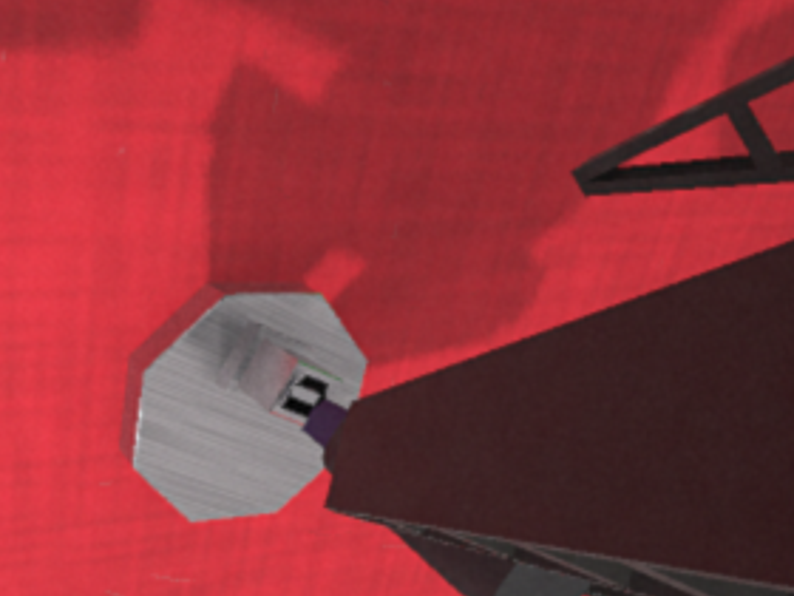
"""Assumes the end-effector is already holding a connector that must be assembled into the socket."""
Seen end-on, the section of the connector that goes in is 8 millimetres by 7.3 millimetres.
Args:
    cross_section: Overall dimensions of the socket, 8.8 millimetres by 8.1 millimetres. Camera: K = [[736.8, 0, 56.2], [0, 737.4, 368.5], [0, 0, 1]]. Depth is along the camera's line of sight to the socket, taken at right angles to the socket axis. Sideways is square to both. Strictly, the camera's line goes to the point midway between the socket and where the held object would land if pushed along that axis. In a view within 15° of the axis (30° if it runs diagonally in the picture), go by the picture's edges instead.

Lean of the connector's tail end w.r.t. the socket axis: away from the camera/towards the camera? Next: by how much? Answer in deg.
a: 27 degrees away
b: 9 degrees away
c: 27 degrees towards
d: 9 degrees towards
d
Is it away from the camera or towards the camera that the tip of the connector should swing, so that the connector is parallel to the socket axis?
Towards
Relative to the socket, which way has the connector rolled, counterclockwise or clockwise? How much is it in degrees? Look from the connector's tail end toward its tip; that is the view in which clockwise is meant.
2 degrees clockwise
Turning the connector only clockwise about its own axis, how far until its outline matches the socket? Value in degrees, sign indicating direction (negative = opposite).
-2
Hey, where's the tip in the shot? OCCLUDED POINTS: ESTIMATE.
(327, 420)
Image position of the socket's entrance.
(307, 396)
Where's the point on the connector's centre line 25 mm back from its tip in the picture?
(405, 482)
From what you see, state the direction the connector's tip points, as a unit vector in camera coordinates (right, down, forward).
[-0.14, -0.32, 0.94]
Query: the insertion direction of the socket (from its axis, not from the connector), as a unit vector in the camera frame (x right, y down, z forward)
[-0.28, -0.37, 0.89]
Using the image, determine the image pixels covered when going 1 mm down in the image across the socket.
5.2
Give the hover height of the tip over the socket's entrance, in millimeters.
7.4
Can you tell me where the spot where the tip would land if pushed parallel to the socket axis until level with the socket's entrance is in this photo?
(304, 403)
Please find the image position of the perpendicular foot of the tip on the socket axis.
(330, 412)
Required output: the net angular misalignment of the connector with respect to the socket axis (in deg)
9
